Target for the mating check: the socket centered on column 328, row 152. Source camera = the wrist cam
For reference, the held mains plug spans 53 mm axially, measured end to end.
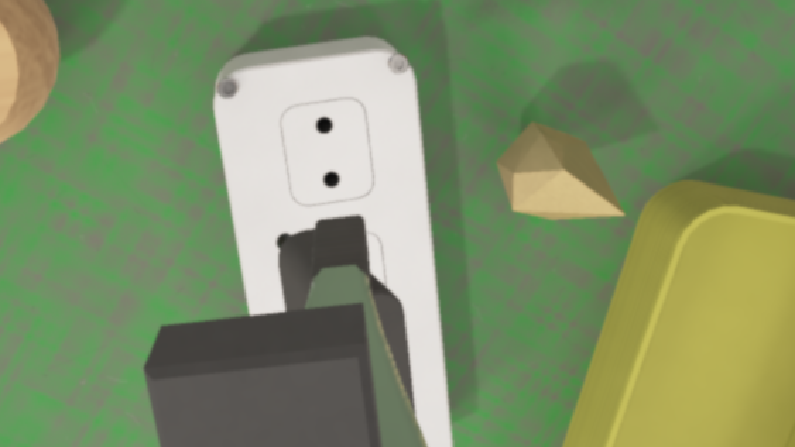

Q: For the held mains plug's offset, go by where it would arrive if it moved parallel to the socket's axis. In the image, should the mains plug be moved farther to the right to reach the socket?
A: Yes
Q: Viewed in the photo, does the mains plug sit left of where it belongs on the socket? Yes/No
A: Yes
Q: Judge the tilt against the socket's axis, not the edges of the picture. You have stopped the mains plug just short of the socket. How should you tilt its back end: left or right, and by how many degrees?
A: Left, 15°
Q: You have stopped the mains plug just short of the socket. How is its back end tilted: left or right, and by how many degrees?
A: Right, 15°
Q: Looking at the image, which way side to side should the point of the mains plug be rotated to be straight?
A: Right
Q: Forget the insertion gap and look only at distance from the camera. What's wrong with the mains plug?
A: Too far from the camera.
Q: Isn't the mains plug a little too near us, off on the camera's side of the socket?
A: No
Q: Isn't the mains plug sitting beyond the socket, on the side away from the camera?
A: Yes
